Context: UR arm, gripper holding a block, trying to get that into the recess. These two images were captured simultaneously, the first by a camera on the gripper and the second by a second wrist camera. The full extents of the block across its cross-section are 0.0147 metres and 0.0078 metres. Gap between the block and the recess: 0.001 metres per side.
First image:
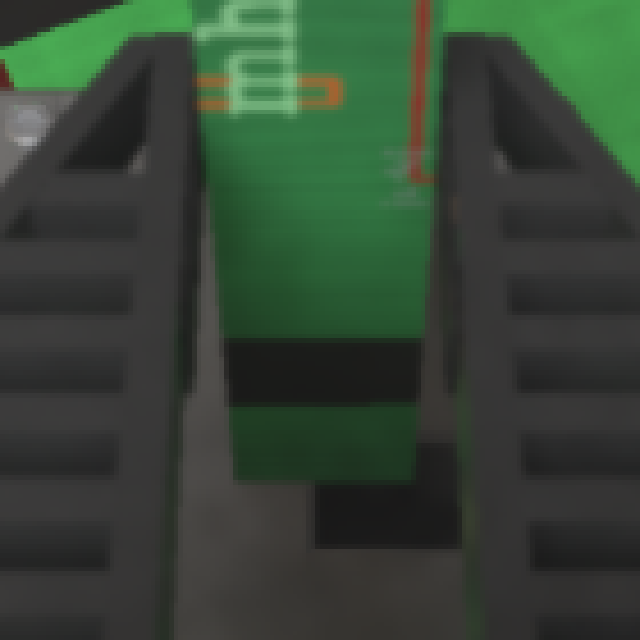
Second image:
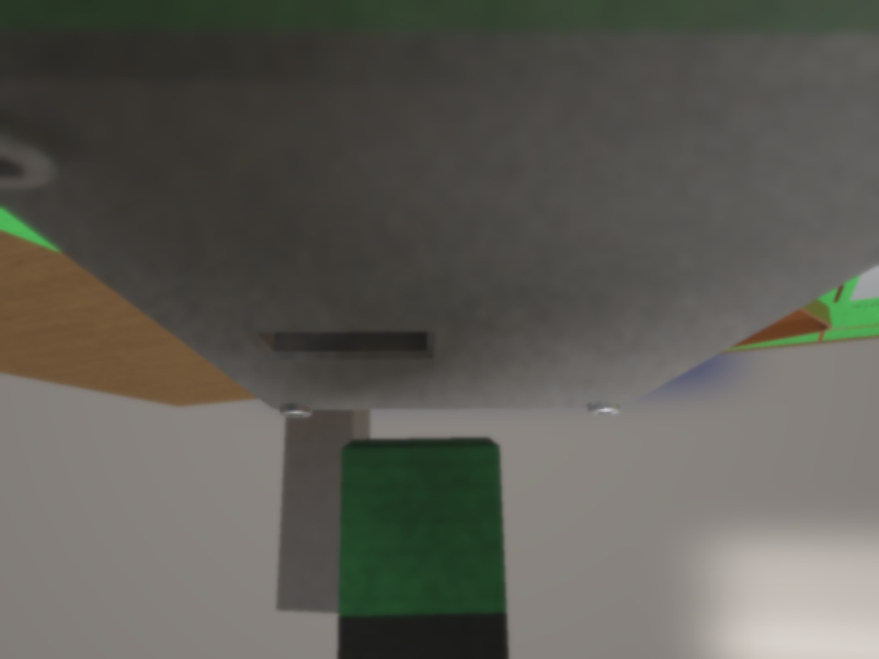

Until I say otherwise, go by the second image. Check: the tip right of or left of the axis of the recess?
right
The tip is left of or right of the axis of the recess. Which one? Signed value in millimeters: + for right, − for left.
7.6
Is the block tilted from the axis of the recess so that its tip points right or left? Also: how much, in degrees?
0 deg
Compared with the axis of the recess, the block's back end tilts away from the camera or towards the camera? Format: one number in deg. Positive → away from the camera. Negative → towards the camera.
0
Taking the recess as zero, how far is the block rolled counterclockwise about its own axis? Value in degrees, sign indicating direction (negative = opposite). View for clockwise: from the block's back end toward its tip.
0
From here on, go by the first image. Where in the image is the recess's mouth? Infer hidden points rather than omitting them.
(411, 492)
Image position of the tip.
(324, 442)
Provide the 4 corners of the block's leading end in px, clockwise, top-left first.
(248, 409), (399, 409), (401, 475), (246, 475)
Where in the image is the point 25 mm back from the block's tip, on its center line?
(322, 301)
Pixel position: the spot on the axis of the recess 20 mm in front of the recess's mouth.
(420, 390)
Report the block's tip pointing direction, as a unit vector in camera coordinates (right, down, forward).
[0.01, 0.58, 0.82]
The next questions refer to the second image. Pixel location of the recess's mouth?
(345, 346)
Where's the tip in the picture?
(421, 441)
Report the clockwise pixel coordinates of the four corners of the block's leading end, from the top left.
(353, 439), (488, 437), (483, 443), (359, 446)
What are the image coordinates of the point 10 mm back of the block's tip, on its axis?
(422, 548)
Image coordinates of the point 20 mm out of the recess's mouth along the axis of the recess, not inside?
(340, 553)
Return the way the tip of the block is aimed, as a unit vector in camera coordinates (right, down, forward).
[-0.02, -0.96, 0.27]
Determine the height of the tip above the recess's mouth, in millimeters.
9.6
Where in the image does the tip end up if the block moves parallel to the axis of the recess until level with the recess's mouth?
(420, 346)
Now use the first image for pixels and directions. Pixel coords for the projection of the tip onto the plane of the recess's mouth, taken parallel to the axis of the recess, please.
(323, 489)
